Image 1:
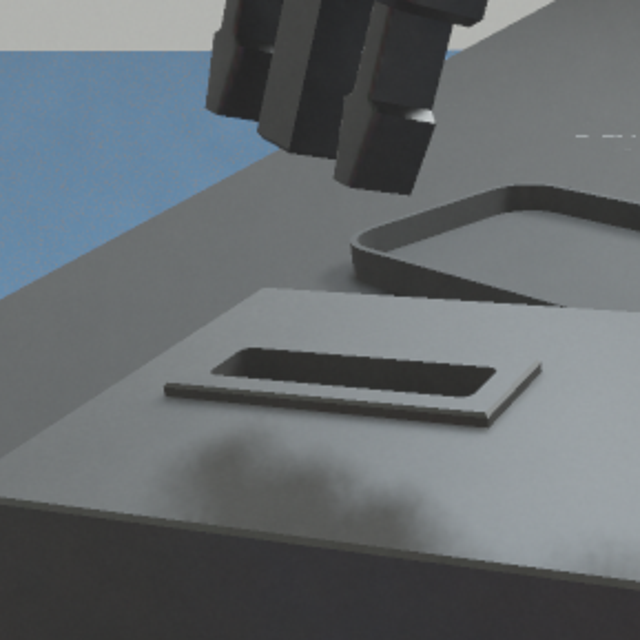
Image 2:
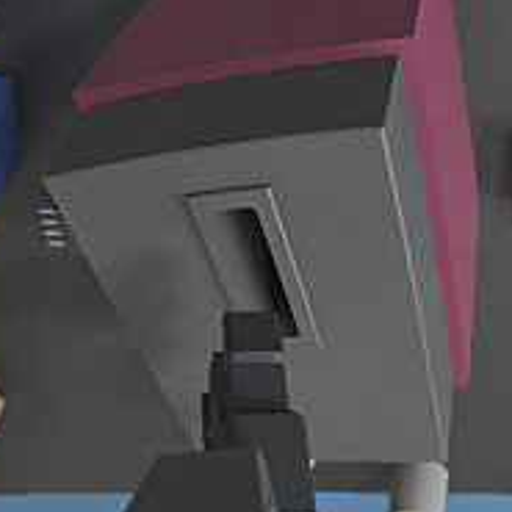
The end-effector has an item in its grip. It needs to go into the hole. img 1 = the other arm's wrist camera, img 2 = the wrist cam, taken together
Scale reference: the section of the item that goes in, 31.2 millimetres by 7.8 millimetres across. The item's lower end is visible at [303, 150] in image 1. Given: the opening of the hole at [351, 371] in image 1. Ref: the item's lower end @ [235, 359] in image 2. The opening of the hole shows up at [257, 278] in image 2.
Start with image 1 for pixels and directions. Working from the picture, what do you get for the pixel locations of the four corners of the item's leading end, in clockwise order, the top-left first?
[202, 107], [265, 117], [413, 196], [348, 187]
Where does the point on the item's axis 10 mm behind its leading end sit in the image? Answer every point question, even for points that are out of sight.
[325, 51]
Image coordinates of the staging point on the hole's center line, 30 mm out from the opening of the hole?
[311, 87]
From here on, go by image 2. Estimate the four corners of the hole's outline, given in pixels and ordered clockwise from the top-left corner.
[208, 211], [254, 206], [301, 337], [260, 339]
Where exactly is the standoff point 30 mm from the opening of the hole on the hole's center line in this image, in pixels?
[217, 407]
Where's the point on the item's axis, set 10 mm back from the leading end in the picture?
[240, 416]
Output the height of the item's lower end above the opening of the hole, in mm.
23.2 mm
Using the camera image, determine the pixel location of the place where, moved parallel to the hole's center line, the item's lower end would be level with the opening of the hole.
[265, 263]
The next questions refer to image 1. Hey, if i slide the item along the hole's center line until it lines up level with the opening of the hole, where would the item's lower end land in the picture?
[334, 360]
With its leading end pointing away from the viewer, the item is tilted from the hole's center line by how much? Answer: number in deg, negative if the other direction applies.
-3
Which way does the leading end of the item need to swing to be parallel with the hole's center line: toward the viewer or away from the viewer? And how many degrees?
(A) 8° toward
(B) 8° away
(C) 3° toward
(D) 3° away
D
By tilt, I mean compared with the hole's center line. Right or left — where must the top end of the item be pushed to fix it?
It must be pushed to the left.
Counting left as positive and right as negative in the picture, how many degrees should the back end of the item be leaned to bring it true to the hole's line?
21°
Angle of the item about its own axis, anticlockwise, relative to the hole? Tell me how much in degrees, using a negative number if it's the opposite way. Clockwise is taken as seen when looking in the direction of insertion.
-28
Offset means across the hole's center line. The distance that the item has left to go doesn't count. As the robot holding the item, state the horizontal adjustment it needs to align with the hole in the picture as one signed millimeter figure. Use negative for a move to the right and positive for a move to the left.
-1.6 mm
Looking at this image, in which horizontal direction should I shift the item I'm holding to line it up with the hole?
To the right.
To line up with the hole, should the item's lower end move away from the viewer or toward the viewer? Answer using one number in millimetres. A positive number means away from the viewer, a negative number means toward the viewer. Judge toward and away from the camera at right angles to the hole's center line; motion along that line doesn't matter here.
-3.8
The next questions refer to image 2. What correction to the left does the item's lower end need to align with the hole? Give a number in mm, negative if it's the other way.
0.5
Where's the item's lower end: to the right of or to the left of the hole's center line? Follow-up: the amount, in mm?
Right, 0.5 mm
